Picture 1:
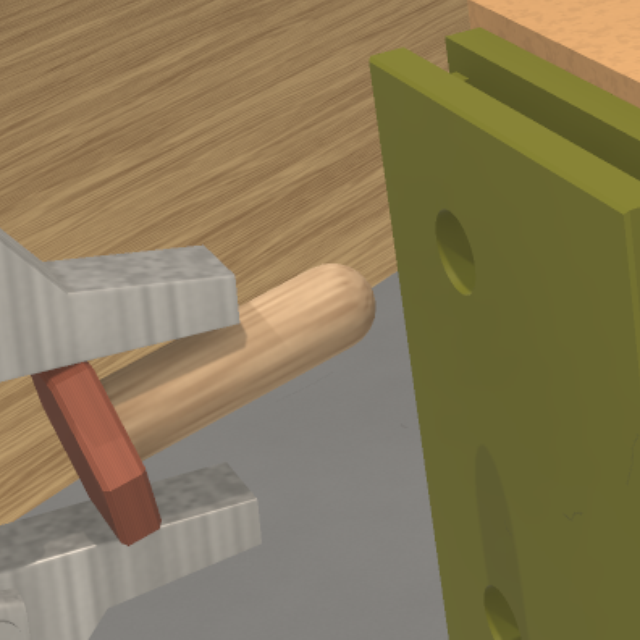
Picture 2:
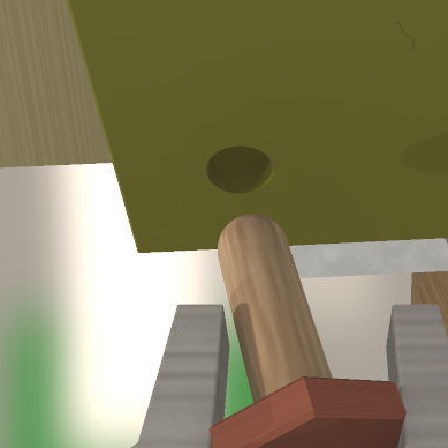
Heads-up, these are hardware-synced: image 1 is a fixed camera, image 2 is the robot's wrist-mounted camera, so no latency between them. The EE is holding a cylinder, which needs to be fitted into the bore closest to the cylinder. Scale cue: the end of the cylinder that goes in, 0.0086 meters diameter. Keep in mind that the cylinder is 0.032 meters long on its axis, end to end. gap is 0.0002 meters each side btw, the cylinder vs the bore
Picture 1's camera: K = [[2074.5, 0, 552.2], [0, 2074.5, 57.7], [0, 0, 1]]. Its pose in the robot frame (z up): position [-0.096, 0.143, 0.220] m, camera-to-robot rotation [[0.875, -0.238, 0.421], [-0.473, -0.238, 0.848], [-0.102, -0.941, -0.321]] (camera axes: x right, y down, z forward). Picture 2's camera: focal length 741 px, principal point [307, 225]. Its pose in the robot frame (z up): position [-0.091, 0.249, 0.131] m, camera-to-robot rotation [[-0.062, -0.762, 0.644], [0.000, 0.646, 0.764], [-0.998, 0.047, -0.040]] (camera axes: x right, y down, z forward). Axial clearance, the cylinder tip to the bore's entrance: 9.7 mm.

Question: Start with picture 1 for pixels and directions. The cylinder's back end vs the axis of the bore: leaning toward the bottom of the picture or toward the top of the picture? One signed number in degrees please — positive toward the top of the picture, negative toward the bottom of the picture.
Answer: -11

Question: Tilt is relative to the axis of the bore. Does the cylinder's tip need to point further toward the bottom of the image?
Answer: Yes

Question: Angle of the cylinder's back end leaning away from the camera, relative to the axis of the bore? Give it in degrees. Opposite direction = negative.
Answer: +5

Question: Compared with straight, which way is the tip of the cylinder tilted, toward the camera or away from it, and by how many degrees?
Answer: Toward the camera, 5°

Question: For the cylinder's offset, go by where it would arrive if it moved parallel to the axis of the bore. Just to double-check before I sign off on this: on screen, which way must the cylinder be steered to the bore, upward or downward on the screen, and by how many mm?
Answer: Upward, 1 mm

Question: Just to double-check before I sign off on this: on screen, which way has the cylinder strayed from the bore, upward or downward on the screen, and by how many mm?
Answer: Downward, 1 mm
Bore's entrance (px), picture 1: [455, 252]
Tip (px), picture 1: [369, 287]
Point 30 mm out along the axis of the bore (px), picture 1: [170, 340]
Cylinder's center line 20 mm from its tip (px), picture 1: [186, 385]
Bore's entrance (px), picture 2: [240, 170]
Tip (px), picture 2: [245, 224]
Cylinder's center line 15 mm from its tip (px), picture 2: [273, 322]
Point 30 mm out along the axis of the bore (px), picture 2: [241, 370]
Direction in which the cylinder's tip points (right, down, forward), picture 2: [-0.26, -0.73, 0.63]
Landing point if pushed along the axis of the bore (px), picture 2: [245, 168]
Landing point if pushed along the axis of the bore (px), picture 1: [457, 259]

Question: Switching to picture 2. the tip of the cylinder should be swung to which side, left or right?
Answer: right

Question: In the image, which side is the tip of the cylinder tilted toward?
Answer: Left
